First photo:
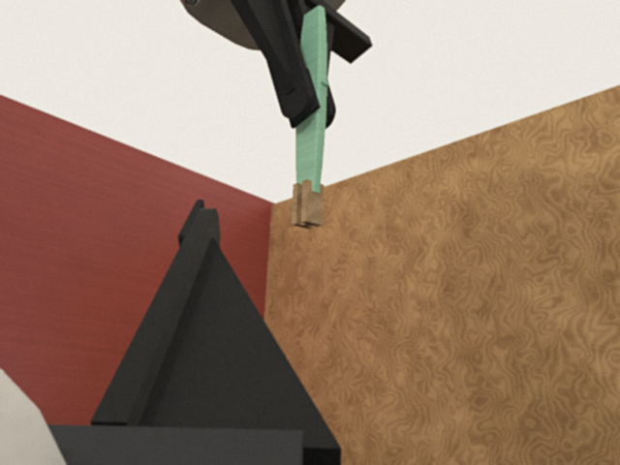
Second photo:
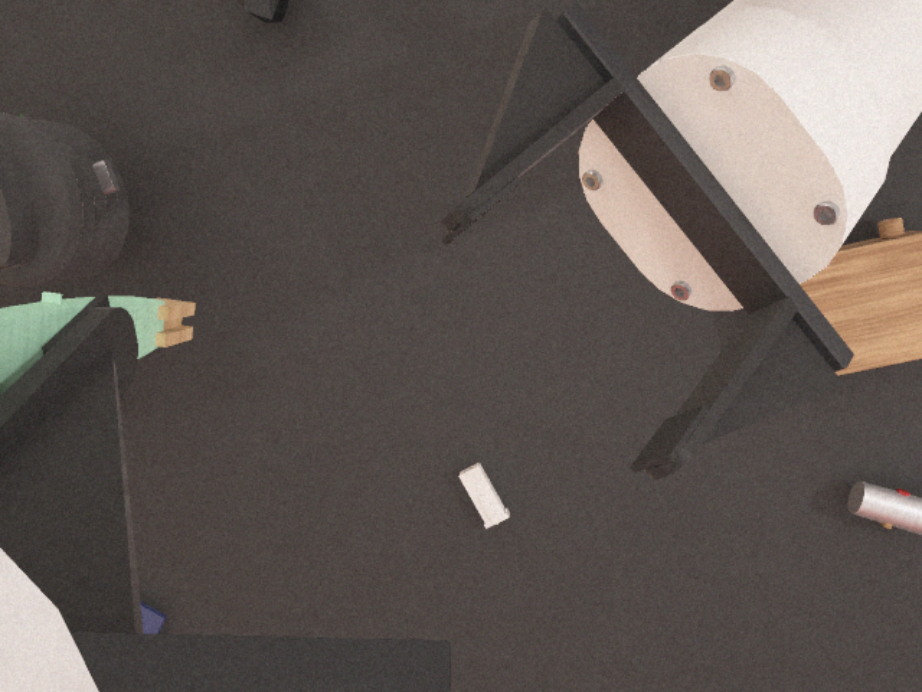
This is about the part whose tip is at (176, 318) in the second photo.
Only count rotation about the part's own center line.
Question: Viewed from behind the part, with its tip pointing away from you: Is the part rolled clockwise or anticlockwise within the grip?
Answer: Clockwise
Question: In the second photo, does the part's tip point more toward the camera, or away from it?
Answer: Away
